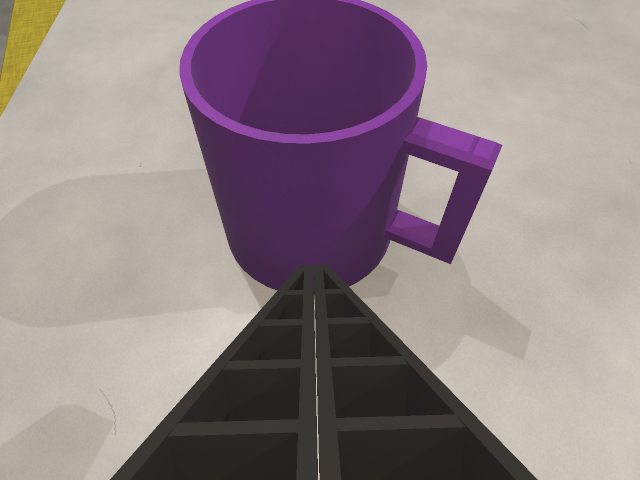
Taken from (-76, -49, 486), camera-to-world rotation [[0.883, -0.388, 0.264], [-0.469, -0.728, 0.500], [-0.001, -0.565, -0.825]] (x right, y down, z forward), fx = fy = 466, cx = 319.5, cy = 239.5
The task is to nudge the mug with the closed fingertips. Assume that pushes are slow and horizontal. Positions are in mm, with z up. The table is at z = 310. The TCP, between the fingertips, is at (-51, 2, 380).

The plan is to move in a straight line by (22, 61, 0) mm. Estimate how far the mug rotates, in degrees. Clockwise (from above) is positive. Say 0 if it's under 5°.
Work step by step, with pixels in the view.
The push goes from (314, 290) to (286, 119).
In the view, it goes mostly up.
The center of mass is at (320, 172). Projected to the push's height, it's at (320, 107).
The push's line passes left of the center of mass.
Pushing up, left of the center of mass, turns it clockwise.
Answer: 15
